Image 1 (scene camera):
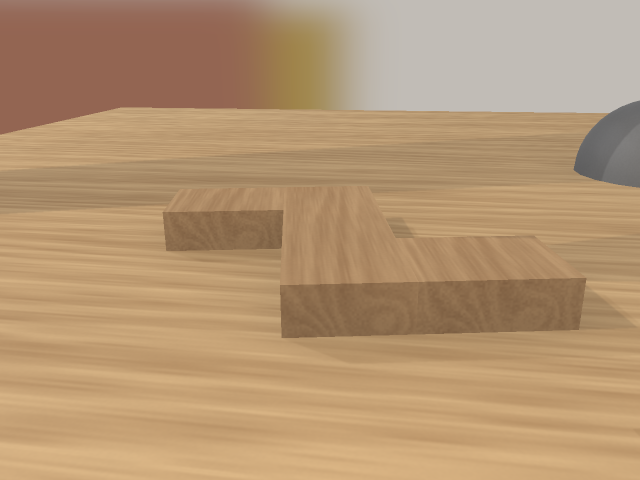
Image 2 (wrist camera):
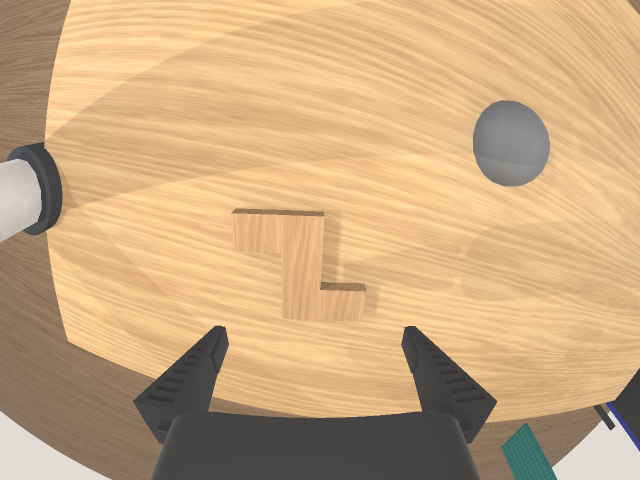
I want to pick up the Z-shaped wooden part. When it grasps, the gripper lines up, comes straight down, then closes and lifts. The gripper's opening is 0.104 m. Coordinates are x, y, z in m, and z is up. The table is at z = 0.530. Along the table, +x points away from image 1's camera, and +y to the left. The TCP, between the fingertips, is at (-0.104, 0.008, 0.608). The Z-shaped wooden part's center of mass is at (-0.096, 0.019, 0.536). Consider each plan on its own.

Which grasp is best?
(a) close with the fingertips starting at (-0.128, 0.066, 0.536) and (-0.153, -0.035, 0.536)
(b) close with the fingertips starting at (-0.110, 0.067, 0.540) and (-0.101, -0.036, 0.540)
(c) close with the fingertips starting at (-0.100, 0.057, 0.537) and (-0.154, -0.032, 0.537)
(b)

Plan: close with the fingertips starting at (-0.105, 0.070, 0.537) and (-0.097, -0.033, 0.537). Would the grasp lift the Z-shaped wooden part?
Yes.

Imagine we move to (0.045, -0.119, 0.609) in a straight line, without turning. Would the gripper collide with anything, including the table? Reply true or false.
false

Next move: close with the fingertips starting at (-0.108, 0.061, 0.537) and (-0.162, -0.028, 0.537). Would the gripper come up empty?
Yes

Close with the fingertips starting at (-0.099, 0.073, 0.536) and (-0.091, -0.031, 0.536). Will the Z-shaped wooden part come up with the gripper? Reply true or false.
true

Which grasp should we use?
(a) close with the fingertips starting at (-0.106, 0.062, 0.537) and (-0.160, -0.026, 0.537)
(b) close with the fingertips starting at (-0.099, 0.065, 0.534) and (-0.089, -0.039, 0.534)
(b)
